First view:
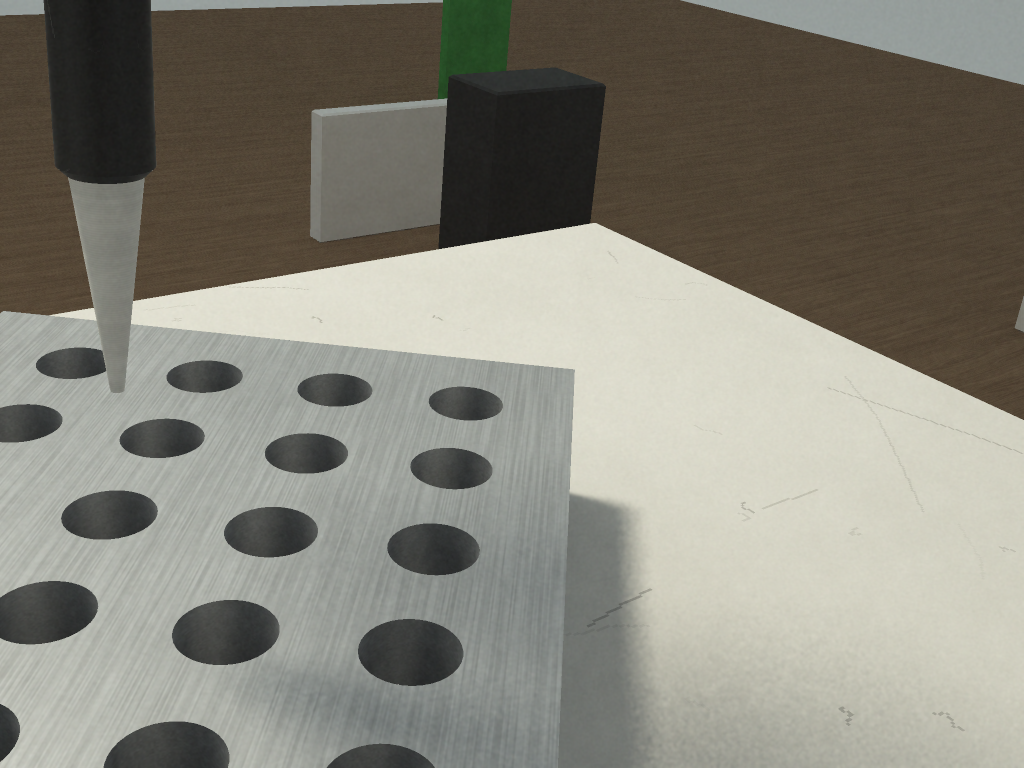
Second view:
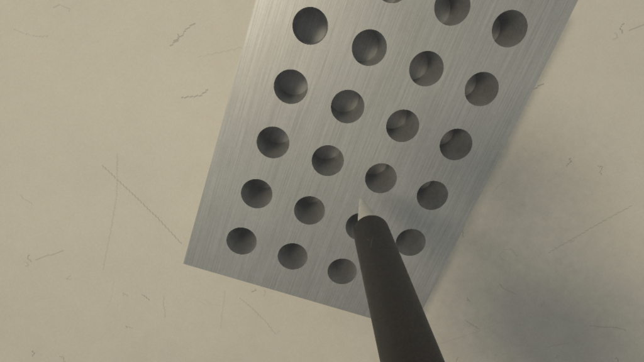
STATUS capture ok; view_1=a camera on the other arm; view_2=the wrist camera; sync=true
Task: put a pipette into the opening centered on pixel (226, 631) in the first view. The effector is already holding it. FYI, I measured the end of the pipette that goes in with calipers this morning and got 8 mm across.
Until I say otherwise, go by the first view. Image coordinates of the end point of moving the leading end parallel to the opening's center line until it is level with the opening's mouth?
(132, 623)

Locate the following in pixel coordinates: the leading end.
(117, 390)

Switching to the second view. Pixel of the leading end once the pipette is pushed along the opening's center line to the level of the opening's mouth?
(353, 170)

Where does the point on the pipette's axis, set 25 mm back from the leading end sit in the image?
(370, 229)

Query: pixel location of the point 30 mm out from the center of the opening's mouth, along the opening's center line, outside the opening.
(392, 205)

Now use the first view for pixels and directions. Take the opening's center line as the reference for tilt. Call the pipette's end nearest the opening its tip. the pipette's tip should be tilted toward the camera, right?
no

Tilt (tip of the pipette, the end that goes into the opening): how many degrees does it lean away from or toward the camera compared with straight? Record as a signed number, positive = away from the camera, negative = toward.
-2°

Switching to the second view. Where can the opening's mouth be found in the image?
(380, 178)

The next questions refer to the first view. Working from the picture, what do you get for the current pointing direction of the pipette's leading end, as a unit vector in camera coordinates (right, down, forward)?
[-0.08, 0.91, 0.40]

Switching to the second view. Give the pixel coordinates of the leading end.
(361, 200)

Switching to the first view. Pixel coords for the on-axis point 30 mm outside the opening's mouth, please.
(221, 426)

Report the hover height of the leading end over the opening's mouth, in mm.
33.7

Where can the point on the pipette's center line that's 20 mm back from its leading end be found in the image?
(109, 225)

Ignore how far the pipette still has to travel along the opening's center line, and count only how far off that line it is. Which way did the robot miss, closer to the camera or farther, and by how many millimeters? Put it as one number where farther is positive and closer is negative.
+3.4 mm

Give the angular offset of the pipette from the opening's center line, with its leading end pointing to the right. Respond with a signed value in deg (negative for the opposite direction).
-1

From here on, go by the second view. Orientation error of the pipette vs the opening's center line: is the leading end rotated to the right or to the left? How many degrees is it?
1 degree left
